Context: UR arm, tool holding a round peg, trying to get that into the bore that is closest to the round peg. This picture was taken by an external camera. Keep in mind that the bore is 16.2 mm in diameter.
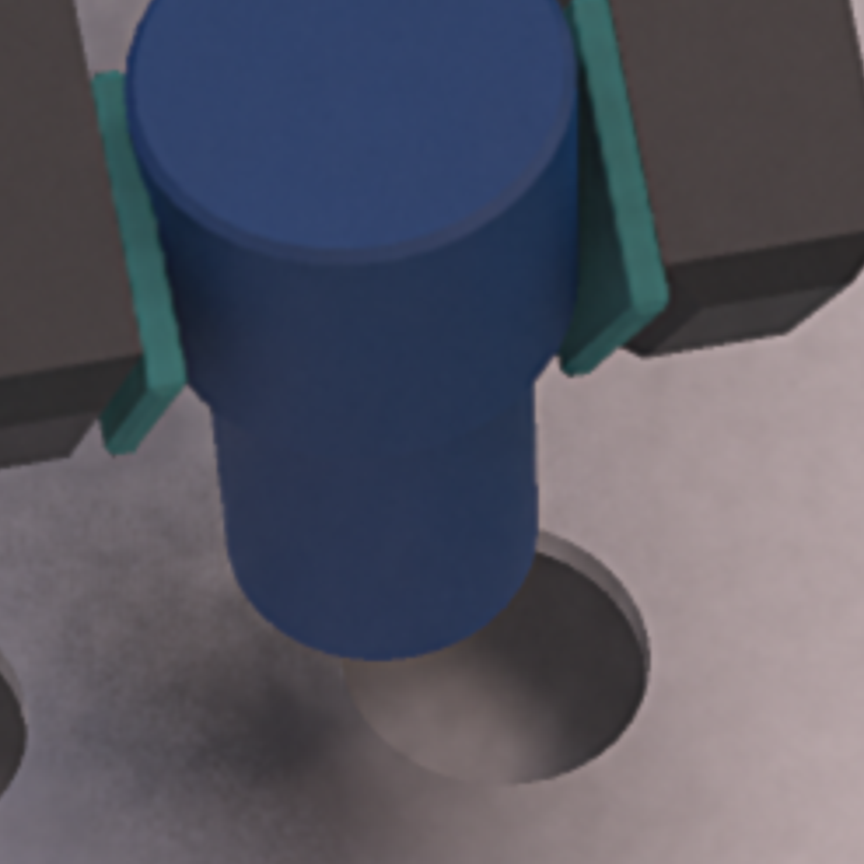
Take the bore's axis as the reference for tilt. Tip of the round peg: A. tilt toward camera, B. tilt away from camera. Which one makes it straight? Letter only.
A

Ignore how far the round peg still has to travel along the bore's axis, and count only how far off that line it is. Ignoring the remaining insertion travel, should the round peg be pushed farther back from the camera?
Yes.

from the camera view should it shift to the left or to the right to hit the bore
to the right

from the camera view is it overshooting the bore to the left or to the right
to the left

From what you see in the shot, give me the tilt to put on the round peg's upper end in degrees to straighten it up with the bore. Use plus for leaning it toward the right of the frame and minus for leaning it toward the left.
6.3°

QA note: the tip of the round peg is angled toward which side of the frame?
Right
